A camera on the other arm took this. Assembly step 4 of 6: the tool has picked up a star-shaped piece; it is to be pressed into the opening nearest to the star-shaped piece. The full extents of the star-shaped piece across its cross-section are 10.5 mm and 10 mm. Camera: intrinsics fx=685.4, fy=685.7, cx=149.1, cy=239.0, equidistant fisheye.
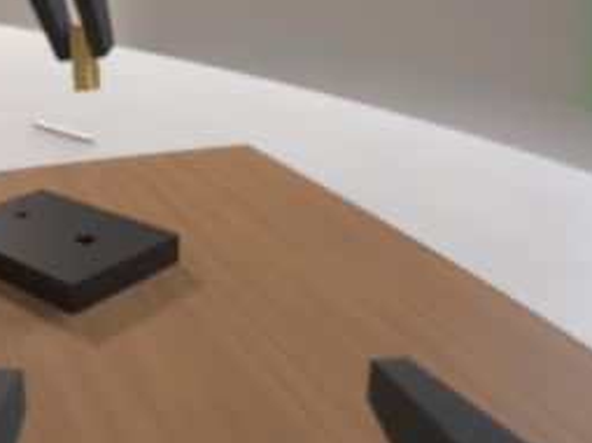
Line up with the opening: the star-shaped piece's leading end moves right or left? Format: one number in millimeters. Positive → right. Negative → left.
-3
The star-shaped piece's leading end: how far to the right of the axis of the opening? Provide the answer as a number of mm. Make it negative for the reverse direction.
+3
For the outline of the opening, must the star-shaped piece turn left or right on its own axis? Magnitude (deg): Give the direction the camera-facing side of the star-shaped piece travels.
Hard to tell from this view: somewhere between 25° left and 15° right. A closer look or another angle would help.
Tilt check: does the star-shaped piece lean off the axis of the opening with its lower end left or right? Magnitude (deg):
2° right
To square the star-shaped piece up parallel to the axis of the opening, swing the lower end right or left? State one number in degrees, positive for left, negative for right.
+2
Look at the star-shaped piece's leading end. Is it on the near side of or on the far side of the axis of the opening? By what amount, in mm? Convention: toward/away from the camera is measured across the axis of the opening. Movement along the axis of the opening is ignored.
Hard to tell from this view: somewhere between 2 mm to the near side and 9 mm to the far side. I'd look again from closer, or from another side.
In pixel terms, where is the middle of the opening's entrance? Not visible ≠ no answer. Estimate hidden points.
[85, 239]
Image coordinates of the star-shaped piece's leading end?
[86, 89]
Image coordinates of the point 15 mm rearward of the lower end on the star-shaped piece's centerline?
[84, 51]
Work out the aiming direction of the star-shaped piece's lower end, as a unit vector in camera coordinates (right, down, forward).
[0.04, 0.90, 0.43]
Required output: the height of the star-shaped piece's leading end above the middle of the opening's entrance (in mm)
61
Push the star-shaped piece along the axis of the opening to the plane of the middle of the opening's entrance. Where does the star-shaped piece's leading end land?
[91, 236]
